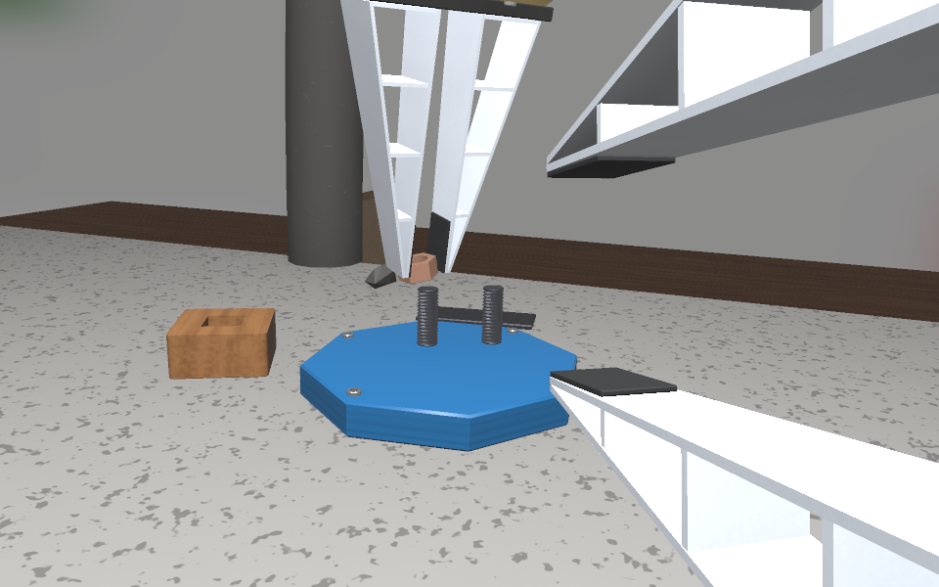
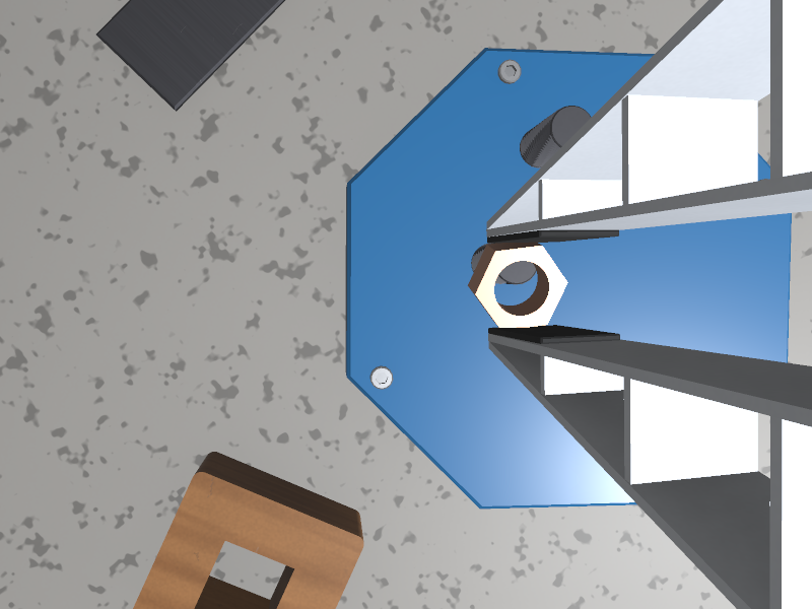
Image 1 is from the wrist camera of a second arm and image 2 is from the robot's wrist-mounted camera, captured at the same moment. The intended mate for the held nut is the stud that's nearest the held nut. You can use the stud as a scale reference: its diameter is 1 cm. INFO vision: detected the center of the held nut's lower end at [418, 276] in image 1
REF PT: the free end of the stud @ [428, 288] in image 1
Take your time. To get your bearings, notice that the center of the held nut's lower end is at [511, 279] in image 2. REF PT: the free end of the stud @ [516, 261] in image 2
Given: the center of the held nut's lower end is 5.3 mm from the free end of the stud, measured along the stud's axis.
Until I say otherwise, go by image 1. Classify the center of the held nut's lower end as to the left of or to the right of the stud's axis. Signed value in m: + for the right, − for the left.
-0.0044

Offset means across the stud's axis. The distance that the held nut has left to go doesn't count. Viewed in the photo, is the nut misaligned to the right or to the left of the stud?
Left

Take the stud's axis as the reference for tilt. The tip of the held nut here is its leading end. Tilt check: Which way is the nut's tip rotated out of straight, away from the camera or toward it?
The tip is rotated 6° away from the camera.

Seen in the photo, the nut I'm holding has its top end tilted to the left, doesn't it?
Yes

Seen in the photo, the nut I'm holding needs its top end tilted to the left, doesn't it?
No
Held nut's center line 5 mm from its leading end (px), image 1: [417, 266]
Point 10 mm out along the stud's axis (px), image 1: [428, 267]
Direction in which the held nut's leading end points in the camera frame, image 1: [0.13, 0.93, 0.35]
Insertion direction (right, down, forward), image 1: [-0.03, 0.97, 0.25]
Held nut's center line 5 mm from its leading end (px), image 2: [517, 284]
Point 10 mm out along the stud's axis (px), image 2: [528, 261]
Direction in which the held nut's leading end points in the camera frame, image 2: [-0.10, -0.23, 0.97]
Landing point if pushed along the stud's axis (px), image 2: [505, 279]
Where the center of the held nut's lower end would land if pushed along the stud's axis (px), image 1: [418, 288]

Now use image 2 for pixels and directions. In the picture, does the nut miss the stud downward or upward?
It misses downward in the picture.

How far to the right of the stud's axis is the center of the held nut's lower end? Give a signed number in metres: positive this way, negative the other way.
-0.0024
